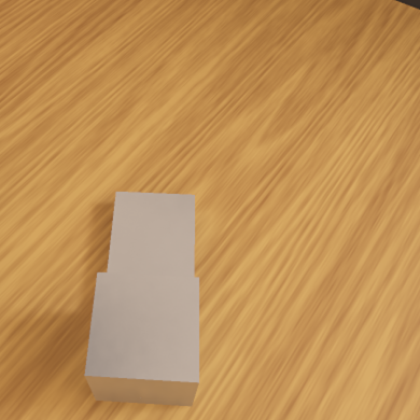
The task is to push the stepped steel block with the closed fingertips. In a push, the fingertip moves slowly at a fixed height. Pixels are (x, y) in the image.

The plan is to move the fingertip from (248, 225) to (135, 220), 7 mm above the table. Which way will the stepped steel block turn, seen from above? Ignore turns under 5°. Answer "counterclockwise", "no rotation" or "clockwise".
counterclockwise
